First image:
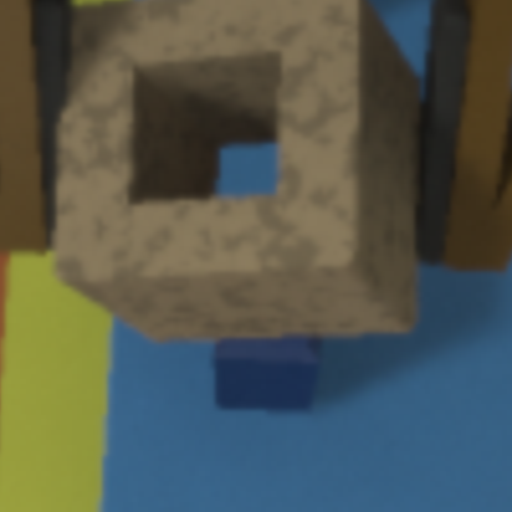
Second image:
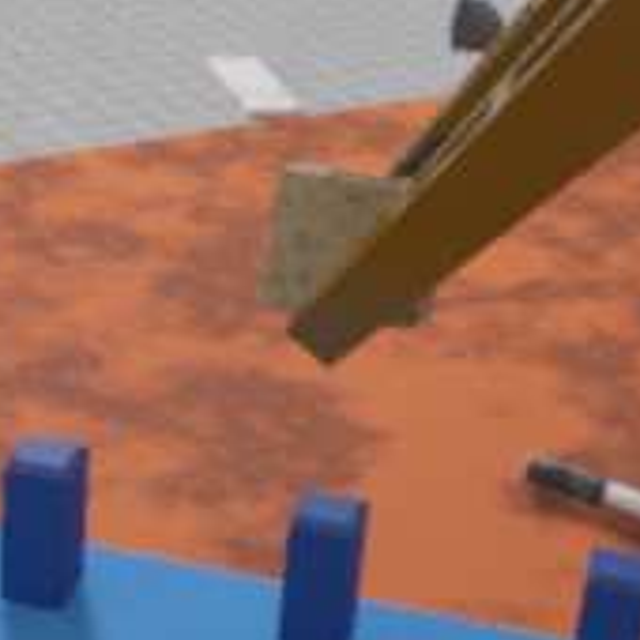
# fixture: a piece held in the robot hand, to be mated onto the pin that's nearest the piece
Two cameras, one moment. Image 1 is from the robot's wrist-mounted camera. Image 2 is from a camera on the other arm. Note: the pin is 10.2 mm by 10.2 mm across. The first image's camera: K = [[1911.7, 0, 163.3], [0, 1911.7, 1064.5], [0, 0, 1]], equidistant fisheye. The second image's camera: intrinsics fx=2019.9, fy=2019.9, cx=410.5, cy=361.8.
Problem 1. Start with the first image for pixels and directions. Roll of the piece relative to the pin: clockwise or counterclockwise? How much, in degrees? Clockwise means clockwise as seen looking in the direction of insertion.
1 degree counterclockwise
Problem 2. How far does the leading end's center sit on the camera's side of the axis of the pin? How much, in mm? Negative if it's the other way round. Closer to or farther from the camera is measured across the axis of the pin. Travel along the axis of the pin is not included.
1
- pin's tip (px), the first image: [269, 306]
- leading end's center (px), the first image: [283, 206]
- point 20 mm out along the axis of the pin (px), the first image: [275, 245]
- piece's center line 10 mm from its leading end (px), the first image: [243, 166]
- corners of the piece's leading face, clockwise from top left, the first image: [157, 91], [421, 71], [417, 333], [147, 343]
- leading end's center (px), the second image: [347, 309]
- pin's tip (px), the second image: [330, 507]
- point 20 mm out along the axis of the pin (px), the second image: [343, 388]
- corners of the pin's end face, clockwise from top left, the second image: [311, 489], [360, 499], [349, 525], [299, 515]
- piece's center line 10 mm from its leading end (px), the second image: [358, 239]
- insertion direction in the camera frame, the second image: [-0.11, 0.89, 0.45]
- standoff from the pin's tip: 33 mm
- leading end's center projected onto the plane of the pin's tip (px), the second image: [326, 507]
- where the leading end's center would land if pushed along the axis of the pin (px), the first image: [273, 312]
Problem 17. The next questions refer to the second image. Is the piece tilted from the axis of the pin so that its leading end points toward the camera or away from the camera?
toward
